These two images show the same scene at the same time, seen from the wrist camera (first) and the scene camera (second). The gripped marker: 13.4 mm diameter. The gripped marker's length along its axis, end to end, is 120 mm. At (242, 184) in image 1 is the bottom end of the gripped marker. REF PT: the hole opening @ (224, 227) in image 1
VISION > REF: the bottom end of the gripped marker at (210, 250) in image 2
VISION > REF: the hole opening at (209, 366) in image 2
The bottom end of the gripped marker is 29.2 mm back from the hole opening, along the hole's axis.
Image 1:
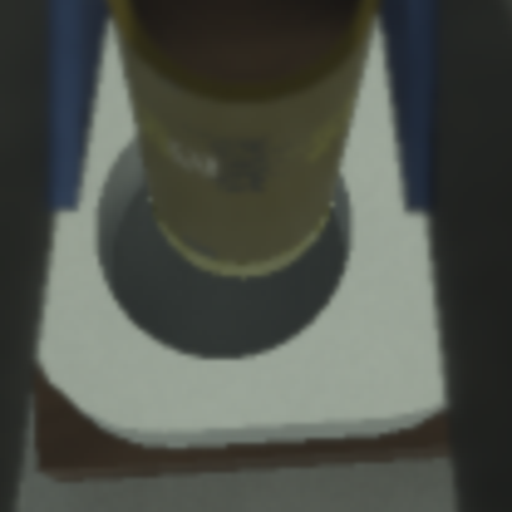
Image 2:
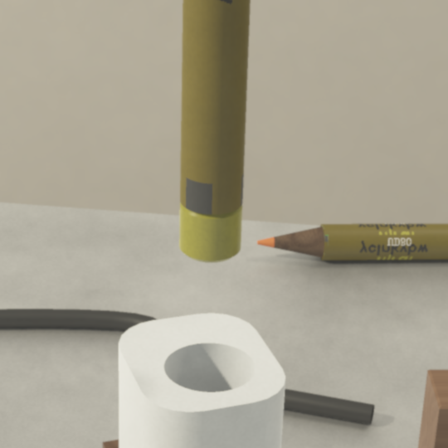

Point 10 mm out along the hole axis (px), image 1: (222, 215)
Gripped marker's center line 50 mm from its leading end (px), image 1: (243, 92)
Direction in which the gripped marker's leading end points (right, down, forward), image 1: [-0.05, 0.31, 0.95]
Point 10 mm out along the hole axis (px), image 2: (211, 329)
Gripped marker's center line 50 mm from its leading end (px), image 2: (215, 30)
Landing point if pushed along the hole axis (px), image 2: (206, 363)
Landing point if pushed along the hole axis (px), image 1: (245, 223)

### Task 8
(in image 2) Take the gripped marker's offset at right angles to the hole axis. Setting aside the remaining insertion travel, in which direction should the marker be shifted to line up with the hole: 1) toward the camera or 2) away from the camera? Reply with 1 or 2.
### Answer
1

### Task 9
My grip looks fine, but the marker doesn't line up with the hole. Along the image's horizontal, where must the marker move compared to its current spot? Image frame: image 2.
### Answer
To the right of it.

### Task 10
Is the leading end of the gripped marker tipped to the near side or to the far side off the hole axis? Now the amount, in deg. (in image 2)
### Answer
0°

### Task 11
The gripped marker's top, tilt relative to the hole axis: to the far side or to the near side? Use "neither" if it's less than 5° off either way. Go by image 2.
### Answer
neither
